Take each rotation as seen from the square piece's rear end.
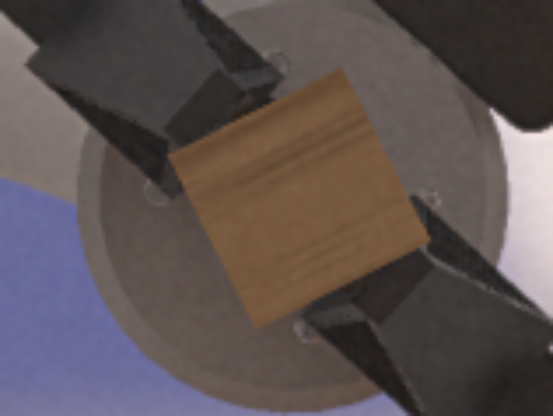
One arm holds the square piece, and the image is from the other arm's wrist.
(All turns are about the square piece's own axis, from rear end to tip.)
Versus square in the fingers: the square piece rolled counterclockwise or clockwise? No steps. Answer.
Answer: Counterclockwise

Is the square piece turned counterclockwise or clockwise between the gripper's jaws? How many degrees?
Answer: 21° counterclockwise
